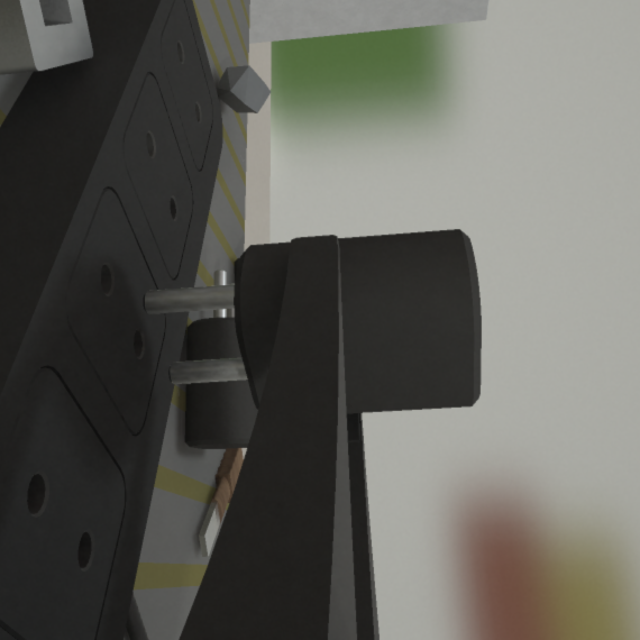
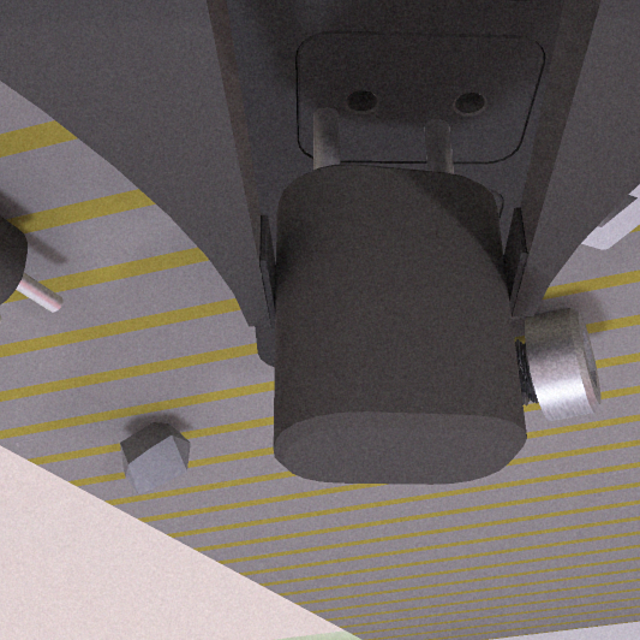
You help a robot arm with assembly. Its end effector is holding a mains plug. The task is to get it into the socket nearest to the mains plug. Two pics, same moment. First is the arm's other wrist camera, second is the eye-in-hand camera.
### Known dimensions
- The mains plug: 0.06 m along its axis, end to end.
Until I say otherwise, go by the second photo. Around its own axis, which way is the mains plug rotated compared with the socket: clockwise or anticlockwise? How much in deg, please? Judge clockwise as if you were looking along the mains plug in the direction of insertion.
8° clockwise
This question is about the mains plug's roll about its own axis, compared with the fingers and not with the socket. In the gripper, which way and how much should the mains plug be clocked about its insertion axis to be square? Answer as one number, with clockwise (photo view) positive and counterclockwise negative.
-11°
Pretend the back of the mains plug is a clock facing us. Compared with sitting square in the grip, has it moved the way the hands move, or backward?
It has moved the way the hands move, 11°.
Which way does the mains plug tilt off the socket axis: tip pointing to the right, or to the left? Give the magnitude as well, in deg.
0°
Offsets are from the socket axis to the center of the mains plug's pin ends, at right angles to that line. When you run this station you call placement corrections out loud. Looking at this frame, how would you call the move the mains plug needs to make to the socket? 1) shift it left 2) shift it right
2
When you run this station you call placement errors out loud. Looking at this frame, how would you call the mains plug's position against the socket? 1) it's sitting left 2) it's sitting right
1
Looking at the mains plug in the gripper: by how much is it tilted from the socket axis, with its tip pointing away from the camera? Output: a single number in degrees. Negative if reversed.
0
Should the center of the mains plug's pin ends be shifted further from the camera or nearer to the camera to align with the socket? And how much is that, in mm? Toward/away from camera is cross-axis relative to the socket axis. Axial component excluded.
3 mm further
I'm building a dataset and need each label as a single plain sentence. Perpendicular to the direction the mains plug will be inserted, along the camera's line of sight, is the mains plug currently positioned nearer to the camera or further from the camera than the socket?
It is positioned nearer to the camera.
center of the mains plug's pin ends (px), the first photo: [159, 339]
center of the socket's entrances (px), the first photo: [124, 312]
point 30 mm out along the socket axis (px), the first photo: [280, 302]
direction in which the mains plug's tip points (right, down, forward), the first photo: [-0.99, 0.08, 0.08]
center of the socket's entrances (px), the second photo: [416, 103]
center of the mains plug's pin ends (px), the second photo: [382, 119]
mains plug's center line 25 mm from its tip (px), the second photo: [389, 243]
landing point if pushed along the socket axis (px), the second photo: [380, 96]
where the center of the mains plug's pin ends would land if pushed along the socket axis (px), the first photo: [132, 341]
